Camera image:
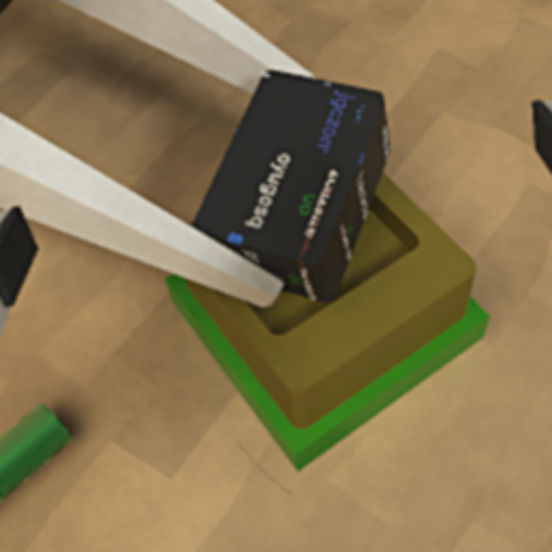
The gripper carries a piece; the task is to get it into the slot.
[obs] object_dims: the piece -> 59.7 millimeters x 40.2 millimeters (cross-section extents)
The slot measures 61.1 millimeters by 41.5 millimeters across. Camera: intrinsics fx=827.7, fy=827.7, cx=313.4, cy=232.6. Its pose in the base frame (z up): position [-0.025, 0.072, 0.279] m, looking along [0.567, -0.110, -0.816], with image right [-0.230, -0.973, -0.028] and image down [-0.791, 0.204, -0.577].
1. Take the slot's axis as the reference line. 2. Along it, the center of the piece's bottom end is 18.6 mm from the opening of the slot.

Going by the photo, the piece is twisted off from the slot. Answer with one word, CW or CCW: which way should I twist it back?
CW

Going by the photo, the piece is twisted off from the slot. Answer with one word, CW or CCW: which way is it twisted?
CCW

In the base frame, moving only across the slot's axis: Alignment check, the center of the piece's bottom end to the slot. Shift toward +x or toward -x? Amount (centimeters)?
0.4 cm -x

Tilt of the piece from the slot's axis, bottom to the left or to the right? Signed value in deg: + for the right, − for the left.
7

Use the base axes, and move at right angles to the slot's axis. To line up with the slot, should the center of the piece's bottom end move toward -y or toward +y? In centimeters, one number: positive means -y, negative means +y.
0.2

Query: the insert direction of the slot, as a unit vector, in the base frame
[0.00, 0.00, -1.00]

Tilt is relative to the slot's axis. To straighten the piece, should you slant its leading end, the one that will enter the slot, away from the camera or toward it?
toward

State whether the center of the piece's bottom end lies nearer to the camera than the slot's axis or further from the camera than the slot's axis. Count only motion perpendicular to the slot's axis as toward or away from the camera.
Further

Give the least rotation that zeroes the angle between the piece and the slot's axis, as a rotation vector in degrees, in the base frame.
[8, 6, 0]

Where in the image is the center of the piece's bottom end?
(305, 206)

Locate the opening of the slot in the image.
(315, 248)

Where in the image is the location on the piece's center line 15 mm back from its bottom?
(298, 183)

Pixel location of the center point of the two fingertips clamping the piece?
(318, 205)

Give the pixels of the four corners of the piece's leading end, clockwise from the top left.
(281, 120), (393, 145), (332, 305), (214, 271)

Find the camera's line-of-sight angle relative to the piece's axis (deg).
31

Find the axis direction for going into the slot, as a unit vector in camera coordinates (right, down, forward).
[0.03, 0.58, 0.82]

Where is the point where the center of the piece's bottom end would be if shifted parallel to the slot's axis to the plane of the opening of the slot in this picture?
(307, 239)

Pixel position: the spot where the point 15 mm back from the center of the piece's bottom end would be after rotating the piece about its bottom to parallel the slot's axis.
(303, 177)
